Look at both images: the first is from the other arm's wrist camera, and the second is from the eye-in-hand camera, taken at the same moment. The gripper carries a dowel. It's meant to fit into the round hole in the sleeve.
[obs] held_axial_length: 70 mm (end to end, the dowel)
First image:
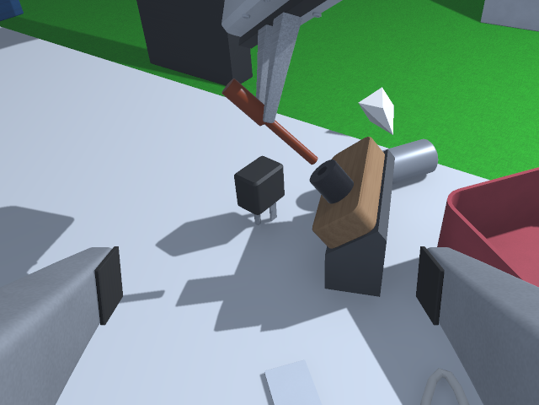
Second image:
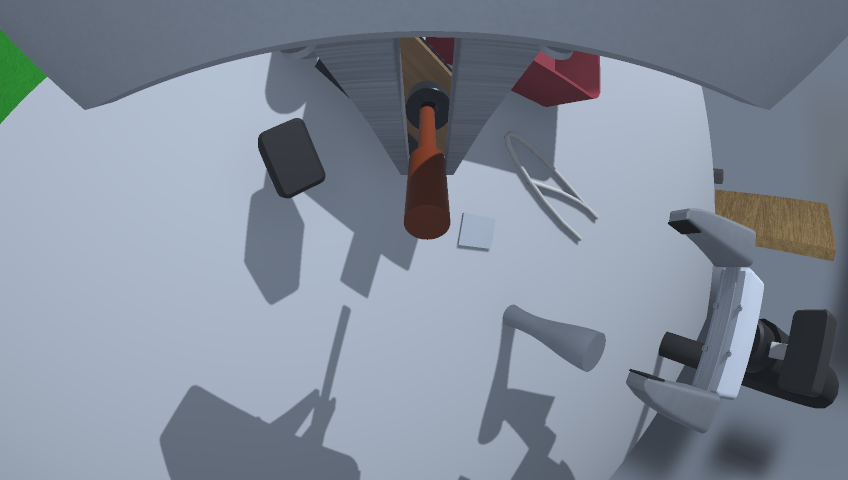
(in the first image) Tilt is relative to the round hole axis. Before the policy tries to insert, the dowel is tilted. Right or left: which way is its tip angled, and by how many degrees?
Right, 7 degrees
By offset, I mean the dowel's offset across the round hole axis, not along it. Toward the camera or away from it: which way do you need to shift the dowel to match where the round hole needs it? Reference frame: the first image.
Toward
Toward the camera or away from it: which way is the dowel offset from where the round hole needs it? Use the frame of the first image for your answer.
Away
